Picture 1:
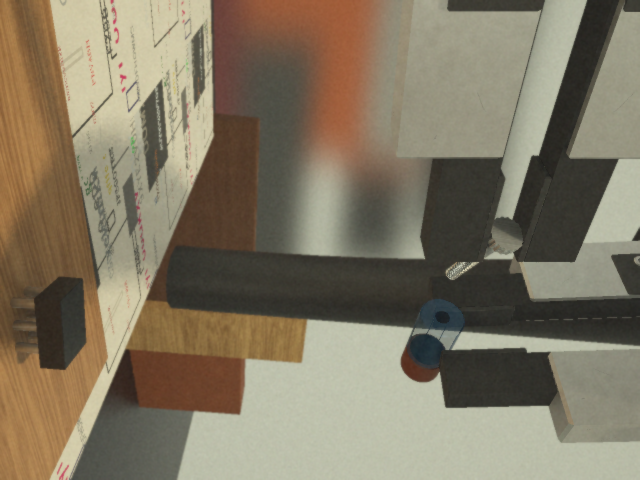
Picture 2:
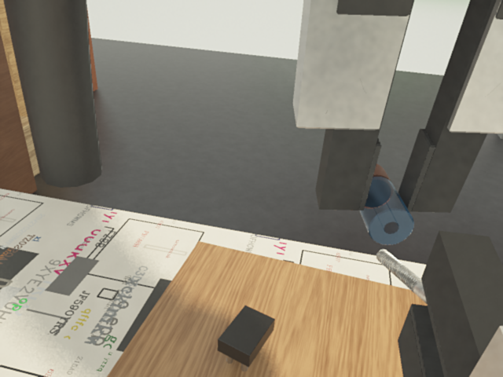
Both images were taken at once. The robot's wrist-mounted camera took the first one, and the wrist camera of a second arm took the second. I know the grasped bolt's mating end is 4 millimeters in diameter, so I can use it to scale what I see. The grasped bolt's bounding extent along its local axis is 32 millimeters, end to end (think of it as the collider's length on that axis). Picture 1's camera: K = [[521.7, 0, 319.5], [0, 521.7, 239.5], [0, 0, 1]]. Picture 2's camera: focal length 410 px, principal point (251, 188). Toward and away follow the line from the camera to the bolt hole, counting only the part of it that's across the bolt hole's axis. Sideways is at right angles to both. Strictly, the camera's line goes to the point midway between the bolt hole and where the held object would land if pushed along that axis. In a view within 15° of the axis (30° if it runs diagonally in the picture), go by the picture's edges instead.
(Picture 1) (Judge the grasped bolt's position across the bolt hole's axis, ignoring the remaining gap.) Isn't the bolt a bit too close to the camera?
No
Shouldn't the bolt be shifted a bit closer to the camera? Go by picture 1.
Yes
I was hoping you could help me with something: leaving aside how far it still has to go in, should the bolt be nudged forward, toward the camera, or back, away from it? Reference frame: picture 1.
forward
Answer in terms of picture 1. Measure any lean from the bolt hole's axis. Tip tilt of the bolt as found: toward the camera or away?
As found, the tip is tilted 11° away from the camera.
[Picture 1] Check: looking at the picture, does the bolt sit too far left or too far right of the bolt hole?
Too far left
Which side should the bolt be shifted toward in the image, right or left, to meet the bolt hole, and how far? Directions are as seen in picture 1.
Right, 3.2 mm
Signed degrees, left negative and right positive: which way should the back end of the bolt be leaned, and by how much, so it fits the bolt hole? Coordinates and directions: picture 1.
-16°
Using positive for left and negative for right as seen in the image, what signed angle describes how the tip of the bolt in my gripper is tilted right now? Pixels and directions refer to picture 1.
16°
